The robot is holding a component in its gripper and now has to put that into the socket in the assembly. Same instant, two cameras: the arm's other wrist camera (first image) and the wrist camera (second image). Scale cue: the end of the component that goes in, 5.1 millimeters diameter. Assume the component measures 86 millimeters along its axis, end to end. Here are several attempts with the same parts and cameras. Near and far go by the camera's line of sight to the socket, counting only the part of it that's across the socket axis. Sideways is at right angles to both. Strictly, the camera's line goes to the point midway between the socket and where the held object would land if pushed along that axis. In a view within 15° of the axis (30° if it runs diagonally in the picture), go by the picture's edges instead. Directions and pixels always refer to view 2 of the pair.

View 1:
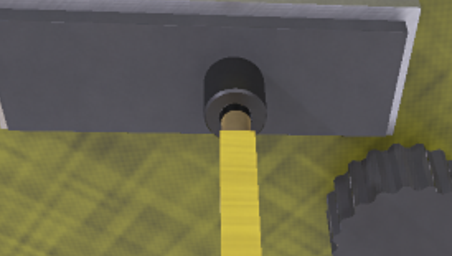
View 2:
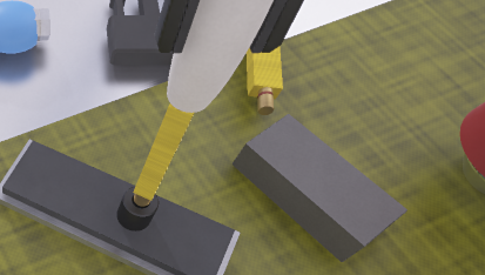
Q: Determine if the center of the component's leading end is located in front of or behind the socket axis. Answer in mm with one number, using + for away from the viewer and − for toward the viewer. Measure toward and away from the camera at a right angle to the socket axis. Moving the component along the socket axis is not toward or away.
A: -0.2
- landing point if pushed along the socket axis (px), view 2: [141, 200]

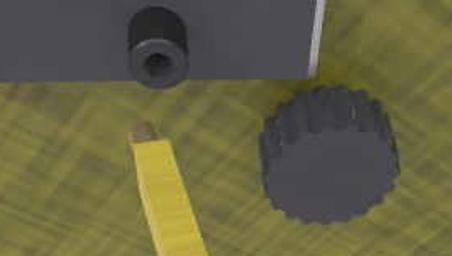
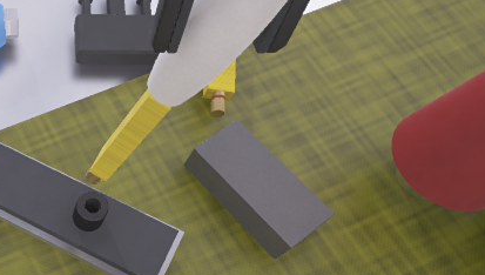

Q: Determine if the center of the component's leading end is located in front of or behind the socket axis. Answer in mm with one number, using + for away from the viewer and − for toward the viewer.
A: 0.4
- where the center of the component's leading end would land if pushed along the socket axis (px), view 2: [84, 201]

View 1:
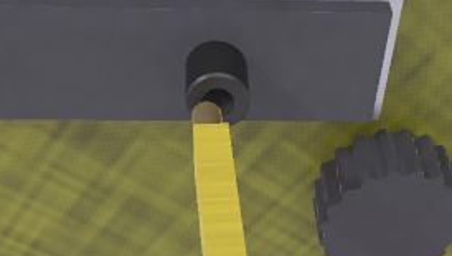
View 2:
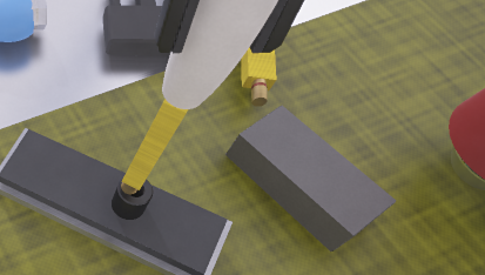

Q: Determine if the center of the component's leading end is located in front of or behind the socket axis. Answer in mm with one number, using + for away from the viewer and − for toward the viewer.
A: -1.1
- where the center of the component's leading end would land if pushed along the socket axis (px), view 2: [128, 189]

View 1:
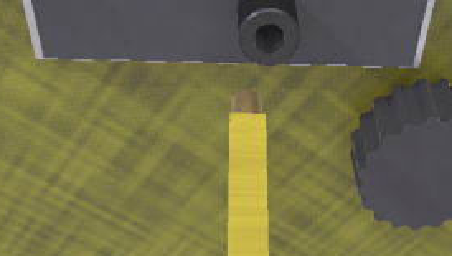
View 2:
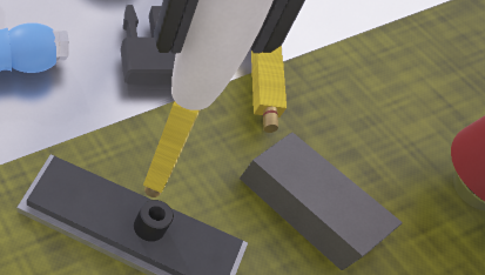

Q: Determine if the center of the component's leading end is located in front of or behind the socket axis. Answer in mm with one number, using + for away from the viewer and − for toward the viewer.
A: -2.9
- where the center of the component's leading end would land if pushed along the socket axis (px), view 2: [141, 214]
